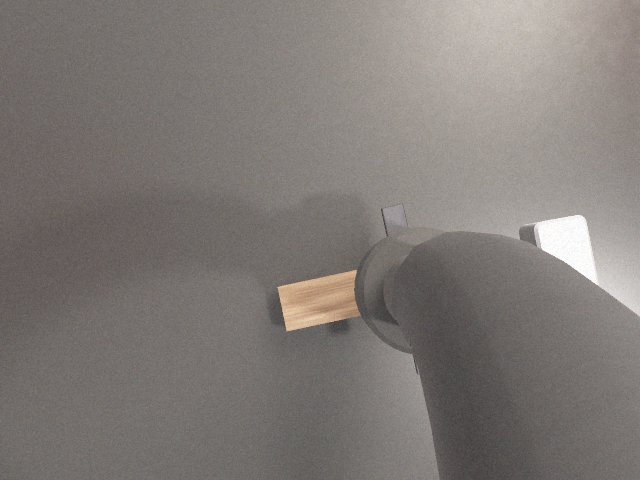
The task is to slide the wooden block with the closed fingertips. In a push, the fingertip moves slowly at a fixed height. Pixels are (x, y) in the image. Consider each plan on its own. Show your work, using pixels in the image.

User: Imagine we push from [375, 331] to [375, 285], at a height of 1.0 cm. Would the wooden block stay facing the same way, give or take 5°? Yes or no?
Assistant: Center of mass: [327, 298]
Looking along the push, its line passes 3.8 cm right of the center of mass.
Pushing on the right turns it counterclockwise.
Answer: No

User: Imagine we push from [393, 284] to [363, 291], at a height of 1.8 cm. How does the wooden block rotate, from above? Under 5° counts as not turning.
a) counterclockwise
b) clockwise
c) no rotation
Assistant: Center of mass: [327, 298]
The line of the push goes through the center of mass.
That leaves almost no lever to turn it.
Answer: c
